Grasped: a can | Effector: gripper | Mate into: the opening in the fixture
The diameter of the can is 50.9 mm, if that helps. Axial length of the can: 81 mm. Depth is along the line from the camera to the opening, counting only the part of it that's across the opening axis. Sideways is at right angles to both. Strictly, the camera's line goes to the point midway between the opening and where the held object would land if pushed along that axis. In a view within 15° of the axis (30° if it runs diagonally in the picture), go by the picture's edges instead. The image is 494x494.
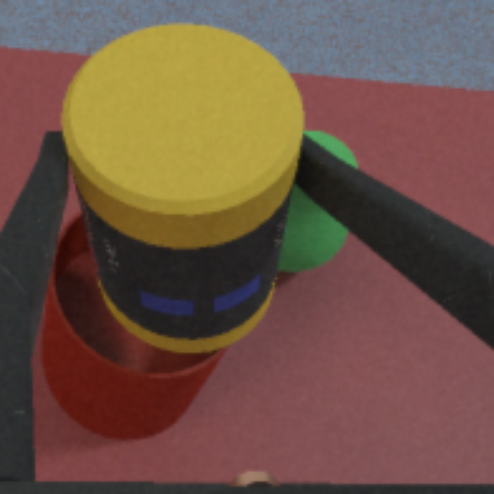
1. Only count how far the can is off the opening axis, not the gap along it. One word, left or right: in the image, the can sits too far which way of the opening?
right
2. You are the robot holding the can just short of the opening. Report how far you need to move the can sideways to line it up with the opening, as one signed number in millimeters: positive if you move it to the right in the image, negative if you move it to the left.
-9 mm
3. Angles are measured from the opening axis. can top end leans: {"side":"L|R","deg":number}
{"side":"L","deg":10}
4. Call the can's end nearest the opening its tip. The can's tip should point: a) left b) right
a
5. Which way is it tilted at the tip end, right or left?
right
